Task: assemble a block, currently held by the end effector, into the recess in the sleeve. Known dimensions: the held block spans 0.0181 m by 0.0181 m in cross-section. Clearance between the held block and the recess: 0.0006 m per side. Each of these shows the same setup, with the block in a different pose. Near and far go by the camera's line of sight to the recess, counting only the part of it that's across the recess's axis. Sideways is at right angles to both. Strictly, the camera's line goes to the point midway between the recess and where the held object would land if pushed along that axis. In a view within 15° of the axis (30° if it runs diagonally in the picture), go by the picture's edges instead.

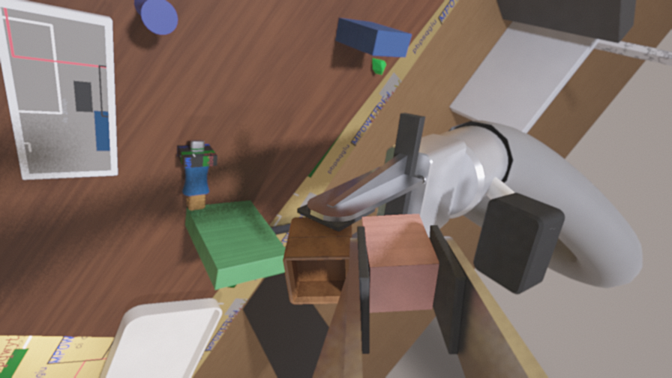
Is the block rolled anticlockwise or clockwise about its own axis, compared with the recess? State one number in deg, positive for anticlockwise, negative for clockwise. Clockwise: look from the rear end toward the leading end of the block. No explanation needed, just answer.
0

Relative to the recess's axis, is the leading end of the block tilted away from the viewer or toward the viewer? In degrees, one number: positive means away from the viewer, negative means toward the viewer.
0

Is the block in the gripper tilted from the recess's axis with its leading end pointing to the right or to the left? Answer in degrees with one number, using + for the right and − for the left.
-3

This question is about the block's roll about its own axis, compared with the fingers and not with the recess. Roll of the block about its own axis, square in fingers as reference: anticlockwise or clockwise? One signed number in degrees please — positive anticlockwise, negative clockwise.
0
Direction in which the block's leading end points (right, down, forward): [-0.03, -0.53, 0.85]

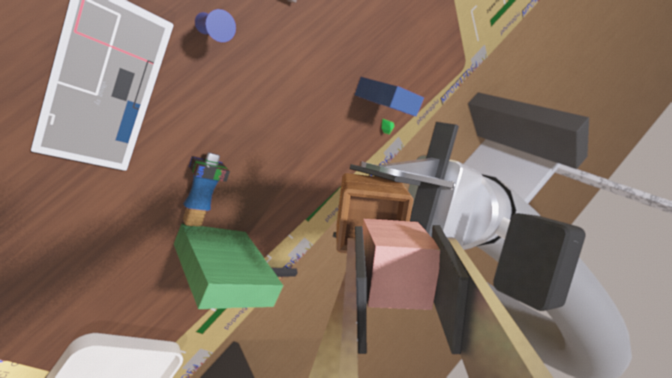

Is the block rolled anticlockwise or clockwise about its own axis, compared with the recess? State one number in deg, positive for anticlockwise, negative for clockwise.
+1

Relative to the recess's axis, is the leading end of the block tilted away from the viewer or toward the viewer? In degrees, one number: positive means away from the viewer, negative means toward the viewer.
+1

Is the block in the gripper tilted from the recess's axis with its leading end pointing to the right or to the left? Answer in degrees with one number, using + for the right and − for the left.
-5

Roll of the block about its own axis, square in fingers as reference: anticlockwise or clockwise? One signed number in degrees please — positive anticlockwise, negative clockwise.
-7
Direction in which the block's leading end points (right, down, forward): [-0.07, -0.24, 0.97]

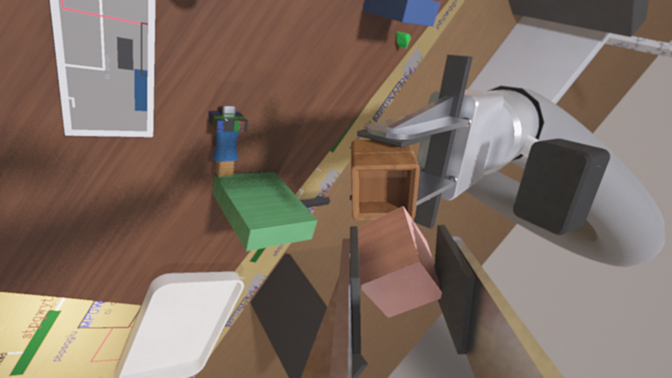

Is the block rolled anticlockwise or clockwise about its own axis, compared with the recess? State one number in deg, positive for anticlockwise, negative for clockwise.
+30

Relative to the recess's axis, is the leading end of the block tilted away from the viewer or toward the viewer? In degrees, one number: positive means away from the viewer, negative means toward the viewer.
-5

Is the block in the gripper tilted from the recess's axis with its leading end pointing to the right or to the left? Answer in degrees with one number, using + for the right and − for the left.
-3

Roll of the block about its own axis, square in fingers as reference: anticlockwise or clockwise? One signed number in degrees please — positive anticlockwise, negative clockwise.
+29
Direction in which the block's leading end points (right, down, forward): [-0.03, -0.59, 0.81]

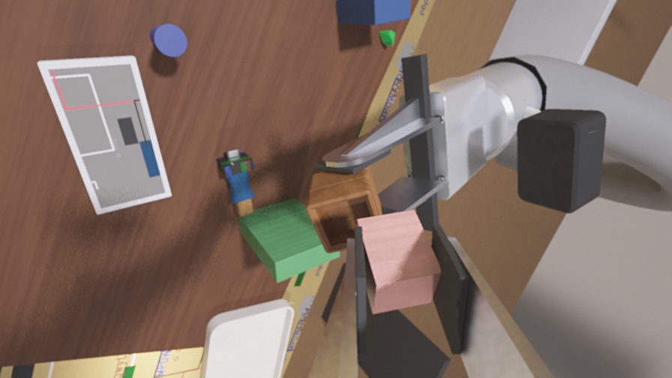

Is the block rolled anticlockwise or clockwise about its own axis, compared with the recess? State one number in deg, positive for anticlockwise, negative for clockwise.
-16

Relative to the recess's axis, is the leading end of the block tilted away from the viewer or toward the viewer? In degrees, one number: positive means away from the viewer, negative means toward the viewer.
-15

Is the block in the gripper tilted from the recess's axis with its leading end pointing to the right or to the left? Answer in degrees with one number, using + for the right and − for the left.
-11

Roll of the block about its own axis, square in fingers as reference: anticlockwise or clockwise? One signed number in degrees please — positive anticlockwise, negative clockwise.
-2
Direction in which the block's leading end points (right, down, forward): [-0.18, -0.71, 0.68]

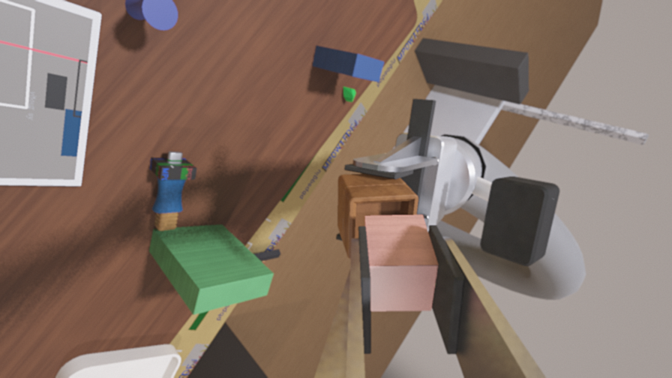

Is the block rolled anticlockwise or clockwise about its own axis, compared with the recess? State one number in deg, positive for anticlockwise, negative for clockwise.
+4

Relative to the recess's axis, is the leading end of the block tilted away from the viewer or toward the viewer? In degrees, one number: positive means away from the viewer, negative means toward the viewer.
-3

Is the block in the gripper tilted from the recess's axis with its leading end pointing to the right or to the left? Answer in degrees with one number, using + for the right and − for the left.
+14

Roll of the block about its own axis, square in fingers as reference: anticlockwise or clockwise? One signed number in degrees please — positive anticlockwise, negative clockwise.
0
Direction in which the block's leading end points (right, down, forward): [0.03, -0.53, 0.85]

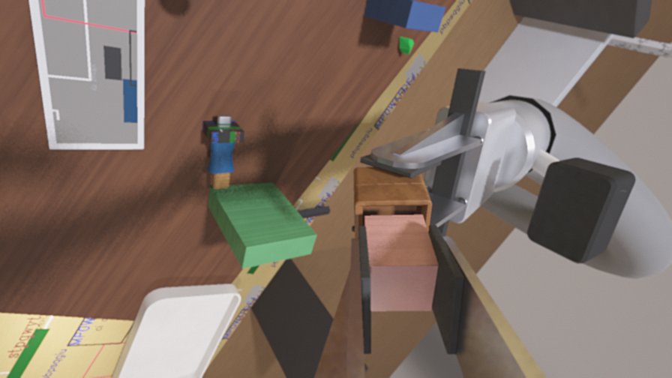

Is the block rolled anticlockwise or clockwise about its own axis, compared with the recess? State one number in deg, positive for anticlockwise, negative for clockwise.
0

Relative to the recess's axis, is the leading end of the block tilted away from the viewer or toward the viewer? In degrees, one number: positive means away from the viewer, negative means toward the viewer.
0

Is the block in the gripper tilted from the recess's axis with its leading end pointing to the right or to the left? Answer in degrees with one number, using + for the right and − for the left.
0

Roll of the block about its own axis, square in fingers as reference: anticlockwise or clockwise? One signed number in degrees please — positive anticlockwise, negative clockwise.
0
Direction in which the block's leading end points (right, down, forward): [0.03, -0.53, 0.85]

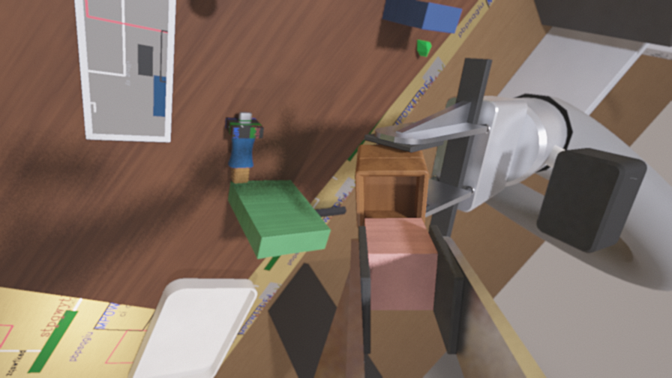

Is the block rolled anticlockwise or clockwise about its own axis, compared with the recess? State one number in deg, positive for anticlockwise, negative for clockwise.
-1

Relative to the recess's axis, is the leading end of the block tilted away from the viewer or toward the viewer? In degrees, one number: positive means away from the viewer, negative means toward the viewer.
+10

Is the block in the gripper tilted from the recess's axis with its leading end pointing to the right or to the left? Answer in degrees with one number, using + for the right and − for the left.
-5

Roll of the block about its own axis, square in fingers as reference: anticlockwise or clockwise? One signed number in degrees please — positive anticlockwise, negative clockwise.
0
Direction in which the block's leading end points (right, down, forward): [0.04, -0.34, 0.94]

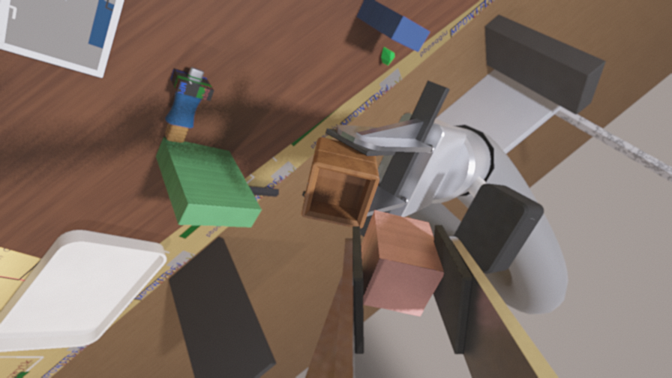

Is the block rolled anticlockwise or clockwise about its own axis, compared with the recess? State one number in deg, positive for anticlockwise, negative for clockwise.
-1

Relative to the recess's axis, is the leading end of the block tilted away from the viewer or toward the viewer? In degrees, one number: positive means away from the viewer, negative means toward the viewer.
+1

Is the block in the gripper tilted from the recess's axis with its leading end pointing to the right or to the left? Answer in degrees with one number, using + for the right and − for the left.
0

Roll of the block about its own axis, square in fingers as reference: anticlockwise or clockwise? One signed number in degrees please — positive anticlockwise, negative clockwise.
-17
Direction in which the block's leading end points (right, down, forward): [0.04, -0.51, 0.86]
